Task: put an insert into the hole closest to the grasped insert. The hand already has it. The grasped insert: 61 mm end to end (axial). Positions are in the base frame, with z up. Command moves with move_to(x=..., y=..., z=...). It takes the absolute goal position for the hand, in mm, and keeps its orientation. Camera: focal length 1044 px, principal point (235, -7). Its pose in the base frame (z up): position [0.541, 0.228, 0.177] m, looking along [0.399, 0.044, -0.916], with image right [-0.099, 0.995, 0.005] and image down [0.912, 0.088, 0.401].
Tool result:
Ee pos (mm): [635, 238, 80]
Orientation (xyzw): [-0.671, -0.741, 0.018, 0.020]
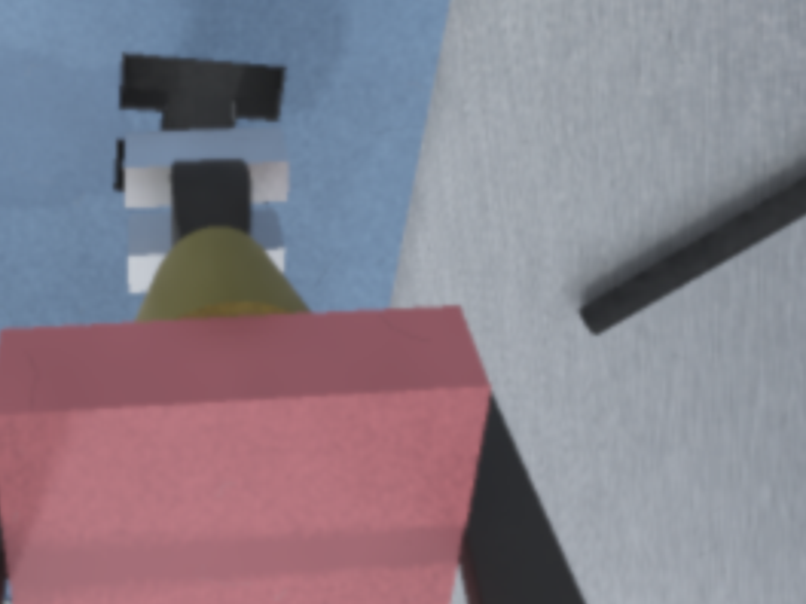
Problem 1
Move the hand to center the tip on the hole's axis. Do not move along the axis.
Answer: move_to(x=634, y=237, z=80)
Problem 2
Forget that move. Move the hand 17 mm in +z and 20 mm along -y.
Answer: move_to(x=635, y=218, z=97)
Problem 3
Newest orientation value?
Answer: [-0.671, -0.741, 0.018, 0.020]
